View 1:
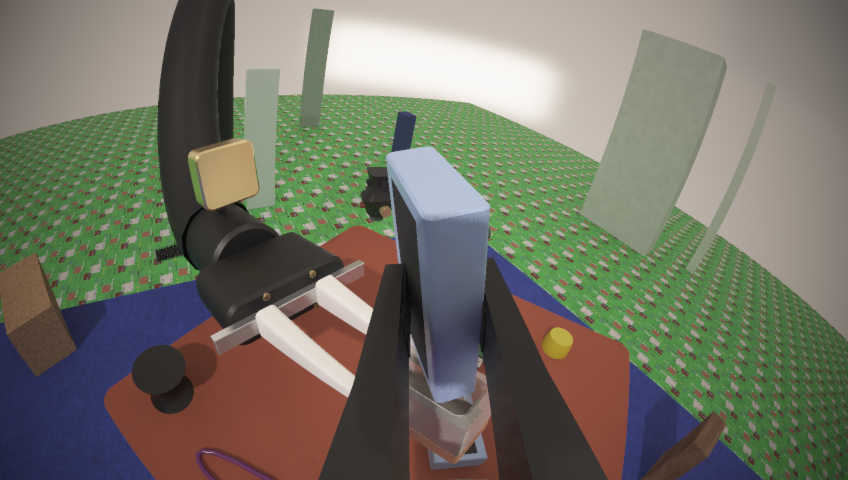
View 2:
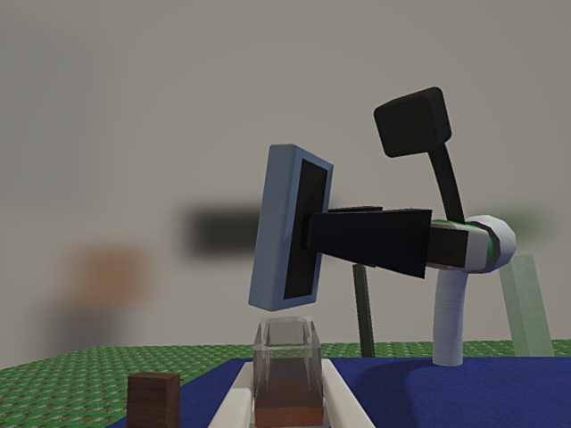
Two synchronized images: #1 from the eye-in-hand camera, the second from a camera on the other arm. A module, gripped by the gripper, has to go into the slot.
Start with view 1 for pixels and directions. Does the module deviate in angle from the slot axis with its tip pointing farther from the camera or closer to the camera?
farther
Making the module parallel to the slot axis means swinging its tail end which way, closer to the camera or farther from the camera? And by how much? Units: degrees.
farther, 7.7 degrees
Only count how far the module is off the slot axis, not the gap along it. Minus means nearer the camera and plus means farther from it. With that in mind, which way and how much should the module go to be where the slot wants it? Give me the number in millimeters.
+1 mm
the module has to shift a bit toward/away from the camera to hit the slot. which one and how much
away, 1 mm
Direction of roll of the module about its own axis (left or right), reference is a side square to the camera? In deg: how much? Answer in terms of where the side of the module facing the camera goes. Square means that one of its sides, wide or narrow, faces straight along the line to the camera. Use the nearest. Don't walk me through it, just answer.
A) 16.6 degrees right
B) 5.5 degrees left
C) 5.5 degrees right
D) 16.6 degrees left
A
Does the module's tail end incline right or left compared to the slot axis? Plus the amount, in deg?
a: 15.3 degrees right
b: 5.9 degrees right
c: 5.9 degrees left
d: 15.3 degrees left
c
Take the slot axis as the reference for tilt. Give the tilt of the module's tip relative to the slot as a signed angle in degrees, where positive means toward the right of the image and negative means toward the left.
+5.9°
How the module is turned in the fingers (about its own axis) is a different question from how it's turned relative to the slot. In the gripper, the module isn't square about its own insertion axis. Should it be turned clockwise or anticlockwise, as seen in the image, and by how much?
clockwise, 15.7°
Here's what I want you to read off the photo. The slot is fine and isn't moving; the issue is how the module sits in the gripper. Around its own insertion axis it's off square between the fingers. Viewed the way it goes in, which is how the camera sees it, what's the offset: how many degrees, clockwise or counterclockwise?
15.7 degrees counterclockwise
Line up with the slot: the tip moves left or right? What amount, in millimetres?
left, 3 mm
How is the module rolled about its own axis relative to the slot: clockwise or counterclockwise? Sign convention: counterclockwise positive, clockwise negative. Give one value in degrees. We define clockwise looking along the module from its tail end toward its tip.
-35.1
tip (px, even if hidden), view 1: (438, 356)
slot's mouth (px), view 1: (429, 374)
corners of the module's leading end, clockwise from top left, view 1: (407, 325), (438, 316), (473, 391), (437, 403)
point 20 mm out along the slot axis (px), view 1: (433, 341)
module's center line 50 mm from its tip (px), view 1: (433, 257)
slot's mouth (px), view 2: (286, 330)
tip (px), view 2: (284, 303)
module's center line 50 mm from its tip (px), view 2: (297, 206)
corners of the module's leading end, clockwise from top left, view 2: (247, 304), (294, 296), (315, 302), (271, 312)
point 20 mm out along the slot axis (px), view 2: (284, 289)
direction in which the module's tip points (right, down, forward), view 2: [-0.13, 0.99, -0.04]
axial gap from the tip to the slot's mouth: 13 mm
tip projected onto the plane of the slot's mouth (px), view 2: (285, 328)
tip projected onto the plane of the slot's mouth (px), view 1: (435, 376)
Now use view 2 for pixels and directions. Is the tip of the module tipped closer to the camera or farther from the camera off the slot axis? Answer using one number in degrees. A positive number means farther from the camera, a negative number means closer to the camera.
1.1
